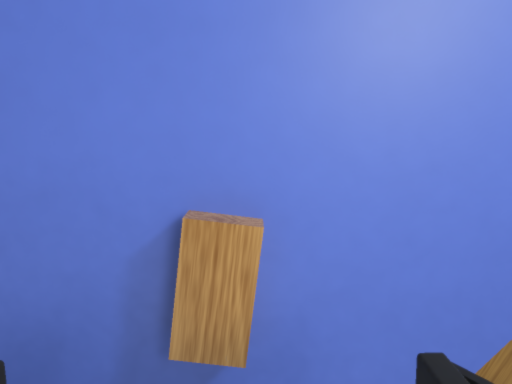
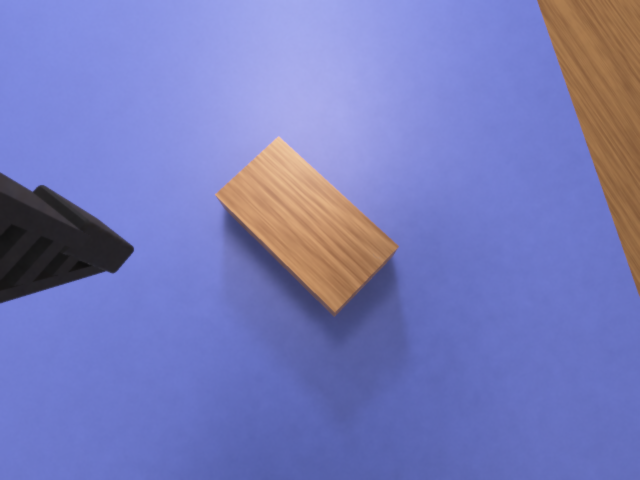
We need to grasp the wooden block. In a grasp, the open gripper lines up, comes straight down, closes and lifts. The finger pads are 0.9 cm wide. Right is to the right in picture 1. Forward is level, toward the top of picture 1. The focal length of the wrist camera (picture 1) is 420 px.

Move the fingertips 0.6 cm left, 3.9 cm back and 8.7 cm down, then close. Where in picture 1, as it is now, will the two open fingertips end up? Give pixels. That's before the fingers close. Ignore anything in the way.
(111, 345) and (323, 342)

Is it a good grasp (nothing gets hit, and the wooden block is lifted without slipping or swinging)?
Yes
